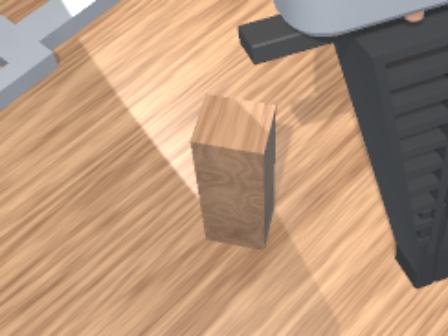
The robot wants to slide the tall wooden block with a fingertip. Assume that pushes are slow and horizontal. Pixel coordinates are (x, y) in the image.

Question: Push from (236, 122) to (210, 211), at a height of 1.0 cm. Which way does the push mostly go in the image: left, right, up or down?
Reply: down

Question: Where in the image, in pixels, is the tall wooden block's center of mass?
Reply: (237, 178)

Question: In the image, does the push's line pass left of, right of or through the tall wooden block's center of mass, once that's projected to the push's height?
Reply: Left of it

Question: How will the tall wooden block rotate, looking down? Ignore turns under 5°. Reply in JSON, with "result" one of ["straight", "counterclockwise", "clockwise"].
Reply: {"result": "counterclockwise"}
